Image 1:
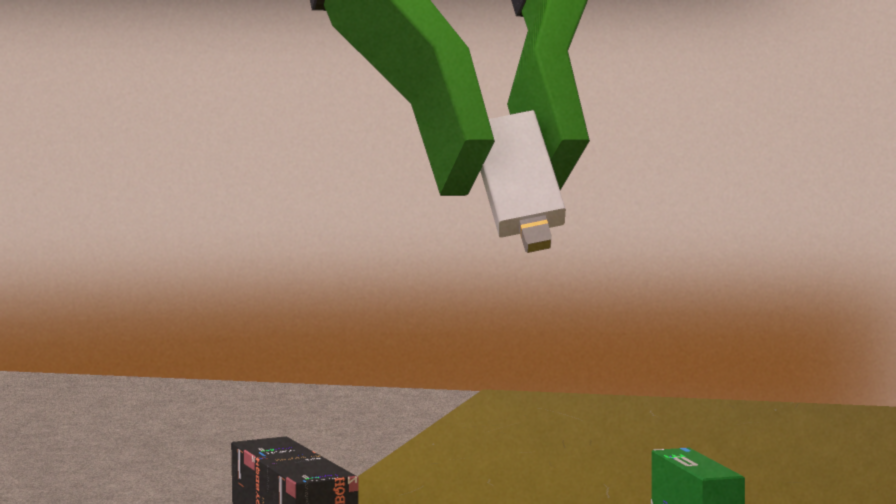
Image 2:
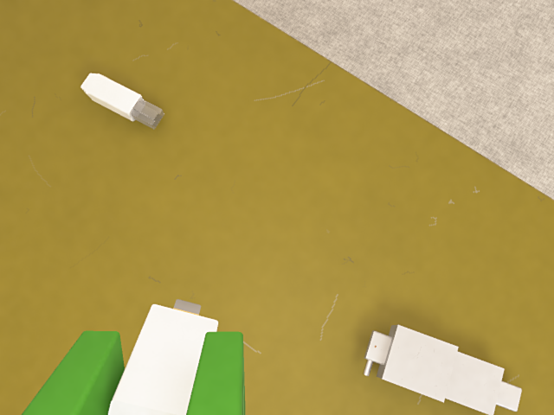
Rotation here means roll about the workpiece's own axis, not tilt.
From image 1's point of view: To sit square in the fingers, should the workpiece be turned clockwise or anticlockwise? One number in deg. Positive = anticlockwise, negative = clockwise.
-17
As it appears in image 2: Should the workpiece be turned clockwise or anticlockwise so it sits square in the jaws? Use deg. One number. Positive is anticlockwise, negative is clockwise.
17
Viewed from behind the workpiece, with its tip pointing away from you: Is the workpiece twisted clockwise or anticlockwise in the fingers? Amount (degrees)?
17° clockwise
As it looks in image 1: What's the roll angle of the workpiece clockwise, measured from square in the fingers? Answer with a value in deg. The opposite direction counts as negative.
-17
